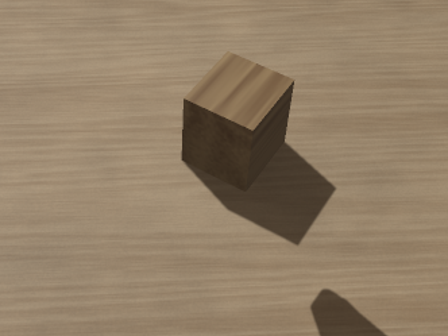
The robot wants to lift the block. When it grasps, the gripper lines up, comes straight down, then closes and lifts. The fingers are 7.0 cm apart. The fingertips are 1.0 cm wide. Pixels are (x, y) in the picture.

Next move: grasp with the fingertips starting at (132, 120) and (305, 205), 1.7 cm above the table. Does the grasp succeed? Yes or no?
No
